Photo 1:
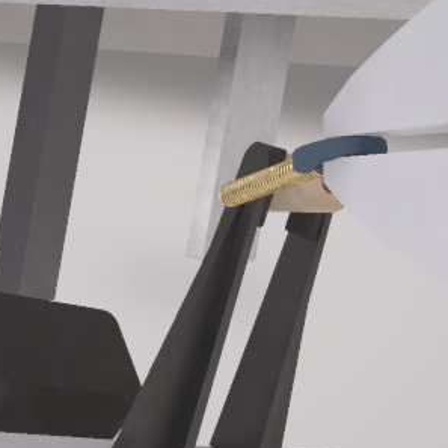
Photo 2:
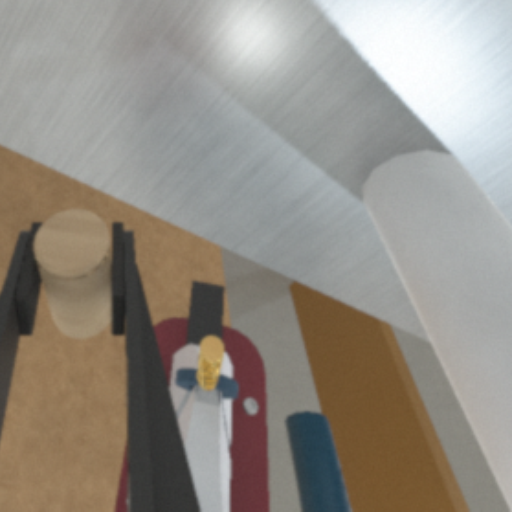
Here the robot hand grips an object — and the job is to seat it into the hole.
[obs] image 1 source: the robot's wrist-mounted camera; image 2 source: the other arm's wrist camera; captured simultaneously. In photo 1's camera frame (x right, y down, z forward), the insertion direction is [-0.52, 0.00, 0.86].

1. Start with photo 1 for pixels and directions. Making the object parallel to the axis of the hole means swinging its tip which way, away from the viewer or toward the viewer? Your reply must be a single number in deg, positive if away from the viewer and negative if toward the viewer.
-1
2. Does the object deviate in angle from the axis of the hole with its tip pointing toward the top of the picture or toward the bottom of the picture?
down
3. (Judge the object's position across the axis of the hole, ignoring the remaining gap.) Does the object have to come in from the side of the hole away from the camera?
No
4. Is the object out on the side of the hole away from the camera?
No
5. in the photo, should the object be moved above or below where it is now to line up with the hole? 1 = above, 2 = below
1
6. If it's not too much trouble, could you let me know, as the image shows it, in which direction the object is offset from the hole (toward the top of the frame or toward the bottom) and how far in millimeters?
Toward the bottom of the frame, 2.6 mm
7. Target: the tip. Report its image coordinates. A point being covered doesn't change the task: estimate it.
[228, 195]
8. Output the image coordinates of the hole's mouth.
[331, 181]
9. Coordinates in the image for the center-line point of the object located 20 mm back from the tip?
[284, 175]
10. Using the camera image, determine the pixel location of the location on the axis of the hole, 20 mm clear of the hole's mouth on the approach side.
[395, 179]
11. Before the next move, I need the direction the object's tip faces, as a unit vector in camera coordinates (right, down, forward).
[-0.49, 0.18, 0.85]
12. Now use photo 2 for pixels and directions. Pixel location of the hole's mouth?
[83, 304]
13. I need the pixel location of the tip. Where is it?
[212, 348]
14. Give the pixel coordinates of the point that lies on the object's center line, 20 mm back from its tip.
[208, 370]
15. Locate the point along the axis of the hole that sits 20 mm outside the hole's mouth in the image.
[90, 345]
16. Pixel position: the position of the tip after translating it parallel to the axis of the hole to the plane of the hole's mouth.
[212, 347]
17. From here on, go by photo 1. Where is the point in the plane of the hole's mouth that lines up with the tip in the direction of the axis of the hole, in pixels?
[226, 195]
